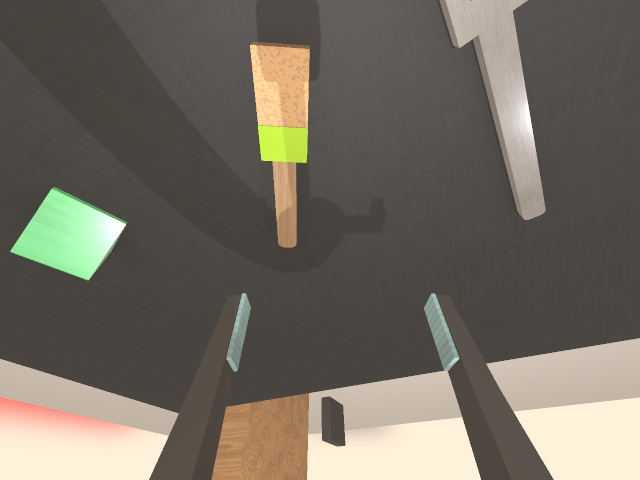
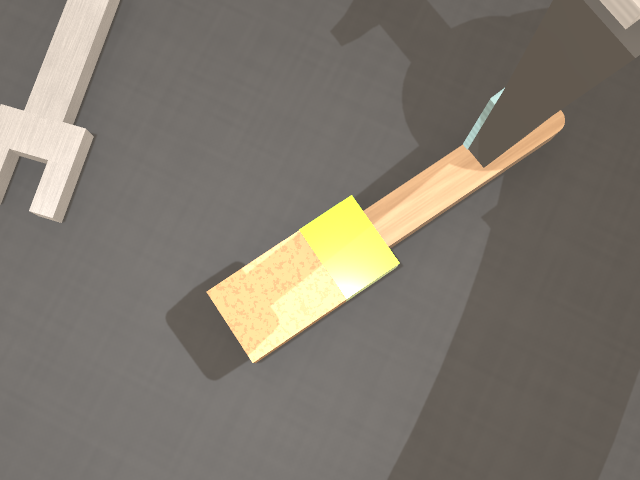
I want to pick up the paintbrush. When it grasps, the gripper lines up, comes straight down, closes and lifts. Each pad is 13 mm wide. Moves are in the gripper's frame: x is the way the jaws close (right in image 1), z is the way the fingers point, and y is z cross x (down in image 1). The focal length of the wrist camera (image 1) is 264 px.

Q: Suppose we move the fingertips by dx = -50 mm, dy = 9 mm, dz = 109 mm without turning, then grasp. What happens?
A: The fingers miss it, and close on air.

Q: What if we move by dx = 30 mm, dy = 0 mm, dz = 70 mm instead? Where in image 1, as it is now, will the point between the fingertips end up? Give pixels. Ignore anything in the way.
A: [376, 214]

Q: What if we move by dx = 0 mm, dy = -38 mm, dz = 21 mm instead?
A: [340, 214]

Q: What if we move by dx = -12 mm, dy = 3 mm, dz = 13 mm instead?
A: [313, 283]

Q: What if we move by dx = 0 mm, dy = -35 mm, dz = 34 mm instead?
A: [338, 202]

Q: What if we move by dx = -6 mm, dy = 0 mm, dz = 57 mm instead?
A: [324, 226]

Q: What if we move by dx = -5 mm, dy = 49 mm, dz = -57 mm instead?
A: [328, 459]

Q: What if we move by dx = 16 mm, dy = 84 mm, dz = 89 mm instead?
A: [345, 270]

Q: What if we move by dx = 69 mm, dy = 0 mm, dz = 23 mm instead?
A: [456, 265]
